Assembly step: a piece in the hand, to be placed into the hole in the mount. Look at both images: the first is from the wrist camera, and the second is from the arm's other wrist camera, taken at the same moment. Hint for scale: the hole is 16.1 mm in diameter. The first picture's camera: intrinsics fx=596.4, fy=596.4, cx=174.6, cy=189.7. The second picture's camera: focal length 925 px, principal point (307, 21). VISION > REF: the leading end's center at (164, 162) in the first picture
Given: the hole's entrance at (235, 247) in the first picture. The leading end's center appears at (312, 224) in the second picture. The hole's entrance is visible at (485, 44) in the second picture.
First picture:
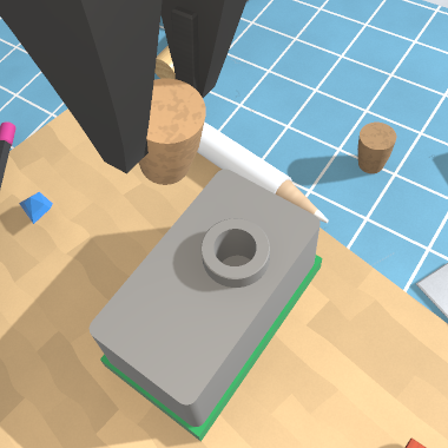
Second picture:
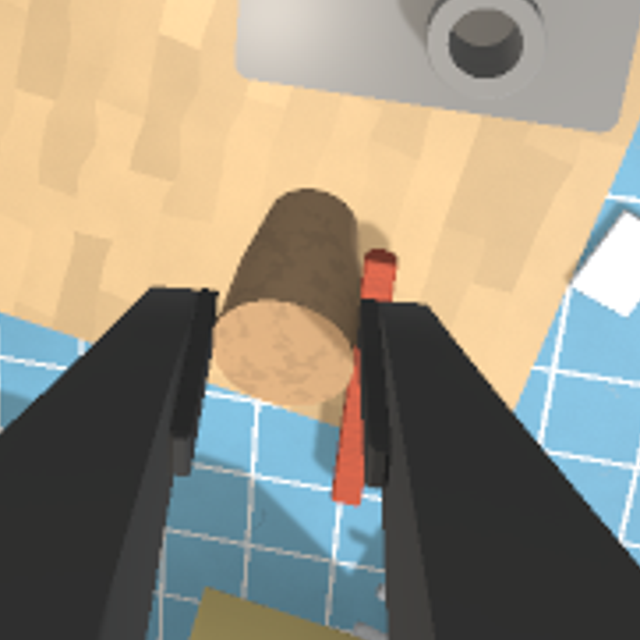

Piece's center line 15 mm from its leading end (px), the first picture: (166, 129)
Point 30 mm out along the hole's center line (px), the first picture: (231, 205)
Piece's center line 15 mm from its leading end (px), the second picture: (293, 307)
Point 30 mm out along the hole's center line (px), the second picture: (490, 96)
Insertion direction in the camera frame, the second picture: [0.15, -0.30, 0.94]
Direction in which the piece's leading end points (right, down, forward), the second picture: [0.16, -0.47, 0.87]
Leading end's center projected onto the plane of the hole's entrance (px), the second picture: (369, 31)
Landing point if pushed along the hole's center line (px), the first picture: (197, 300)
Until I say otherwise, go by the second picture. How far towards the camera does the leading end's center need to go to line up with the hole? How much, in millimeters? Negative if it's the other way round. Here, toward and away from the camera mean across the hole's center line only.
-0.2
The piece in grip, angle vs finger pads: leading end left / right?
Right
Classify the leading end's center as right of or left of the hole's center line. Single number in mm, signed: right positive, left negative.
-25.4
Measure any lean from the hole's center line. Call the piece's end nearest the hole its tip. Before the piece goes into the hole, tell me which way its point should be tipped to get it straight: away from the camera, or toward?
Away
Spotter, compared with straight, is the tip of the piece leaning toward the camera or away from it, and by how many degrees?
Toward the camera, 11°
